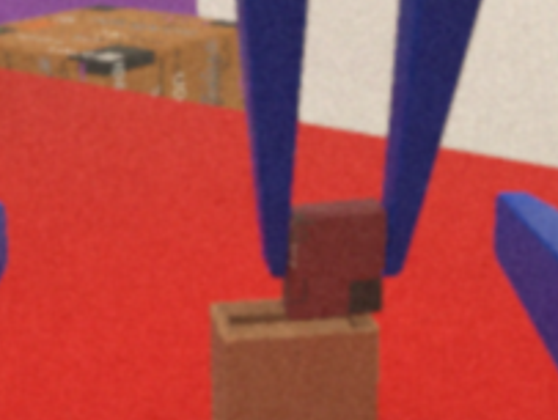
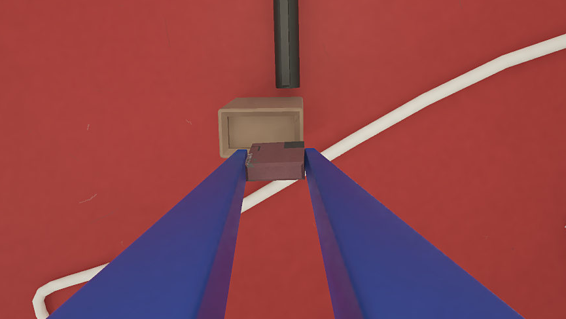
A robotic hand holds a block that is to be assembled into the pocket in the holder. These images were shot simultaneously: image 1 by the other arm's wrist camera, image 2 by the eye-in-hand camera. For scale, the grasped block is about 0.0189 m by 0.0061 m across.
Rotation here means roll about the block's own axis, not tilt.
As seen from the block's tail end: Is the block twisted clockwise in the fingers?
no

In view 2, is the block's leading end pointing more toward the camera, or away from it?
away
